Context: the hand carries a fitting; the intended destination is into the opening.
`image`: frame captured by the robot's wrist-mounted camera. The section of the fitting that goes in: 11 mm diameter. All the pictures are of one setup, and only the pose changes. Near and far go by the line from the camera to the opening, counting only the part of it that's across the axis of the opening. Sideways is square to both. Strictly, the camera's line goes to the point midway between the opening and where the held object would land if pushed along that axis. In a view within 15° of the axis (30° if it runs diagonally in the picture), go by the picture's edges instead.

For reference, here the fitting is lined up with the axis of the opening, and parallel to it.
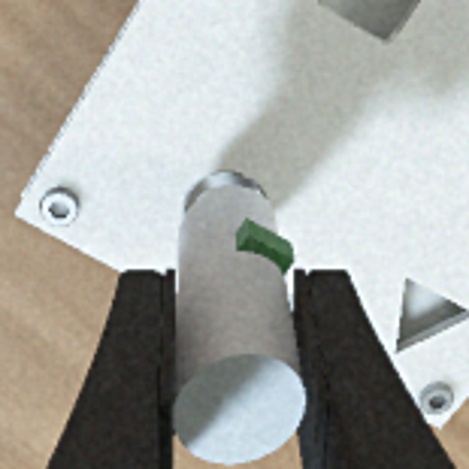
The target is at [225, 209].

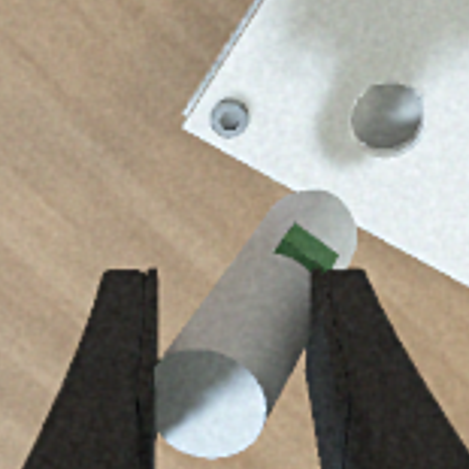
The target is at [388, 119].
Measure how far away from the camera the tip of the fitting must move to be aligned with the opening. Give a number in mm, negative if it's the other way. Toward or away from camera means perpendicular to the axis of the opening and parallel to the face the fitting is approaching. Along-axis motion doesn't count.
-6
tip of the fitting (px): [319, 219]
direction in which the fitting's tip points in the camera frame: [0.36, -0.27, 0.89]
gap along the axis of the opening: 12 mm

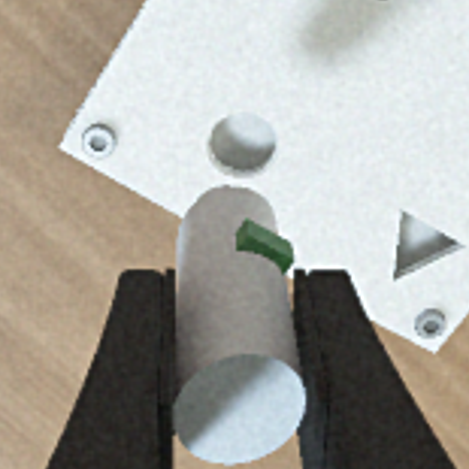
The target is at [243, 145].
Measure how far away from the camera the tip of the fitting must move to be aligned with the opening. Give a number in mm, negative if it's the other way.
0
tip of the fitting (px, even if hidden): [225, 215]
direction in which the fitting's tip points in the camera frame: [0.00, -0.28, 0.96]
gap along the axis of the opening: 28 mm

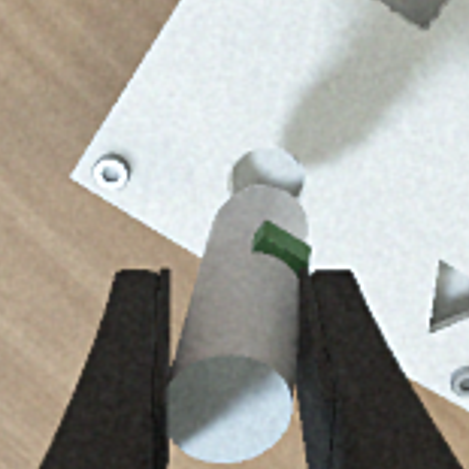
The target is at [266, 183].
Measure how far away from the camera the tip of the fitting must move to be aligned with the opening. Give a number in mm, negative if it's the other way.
0
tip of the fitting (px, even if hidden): [261, 215]
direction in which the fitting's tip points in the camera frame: [0.14, -0.28, 0.95]
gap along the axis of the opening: 12 mm

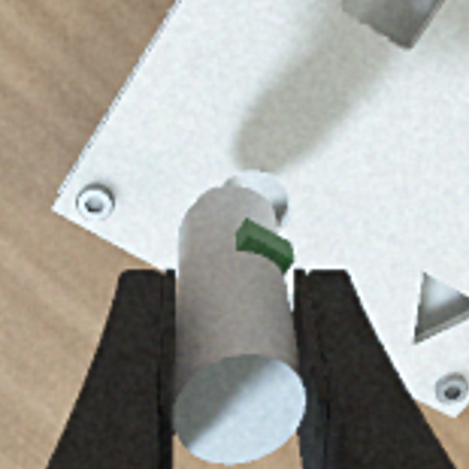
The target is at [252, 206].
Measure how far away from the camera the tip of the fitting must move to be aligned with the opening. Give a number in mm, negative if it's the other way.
4
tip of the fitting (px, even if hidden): [225, 215]
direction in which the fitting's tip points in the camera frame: [0.00, -0.28, 0.96]
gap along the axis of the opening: 10 mm

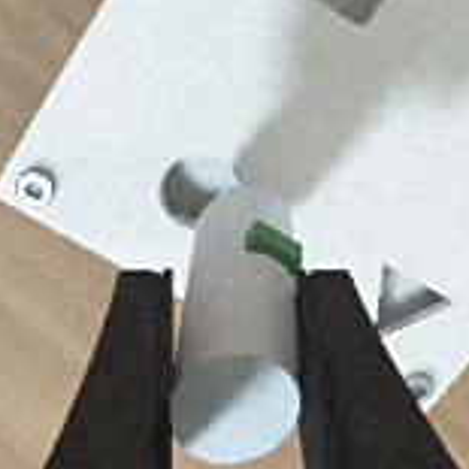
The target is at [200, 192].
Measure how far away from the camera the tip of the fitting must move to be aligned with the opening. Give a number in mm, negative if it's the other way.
-3
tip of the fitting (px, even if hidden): [244, 215]
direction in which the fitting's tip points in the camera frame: [0.07, -0.28, 0.96]
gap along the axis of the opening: 3 mm

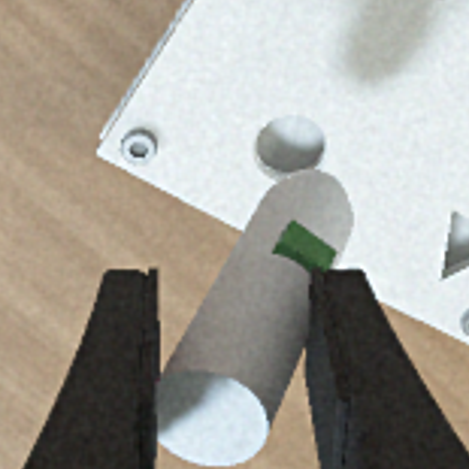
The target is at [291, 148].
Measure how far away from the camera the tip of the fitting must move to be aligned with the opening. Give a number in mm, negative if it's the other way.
2
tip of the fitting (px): [314, 198]
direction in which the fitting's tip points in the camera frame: [0.34, -0.38, 0.86]
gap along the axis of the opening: 20 mm

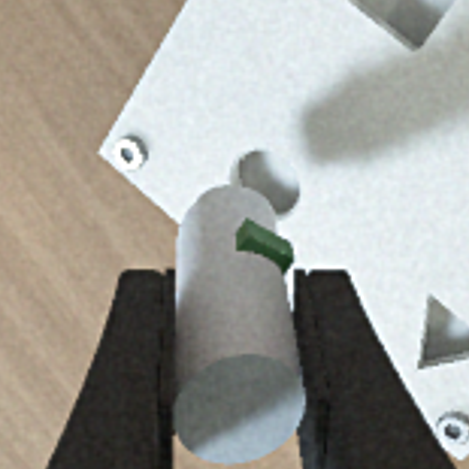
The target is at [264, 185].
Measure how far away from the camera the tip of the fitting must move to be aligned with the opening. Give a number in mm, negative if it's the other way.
0
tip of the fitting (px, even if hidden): [225, 215]
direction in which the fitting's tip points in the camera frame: [0.00, -0.28, 0.96]
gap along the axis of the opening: 14 mm
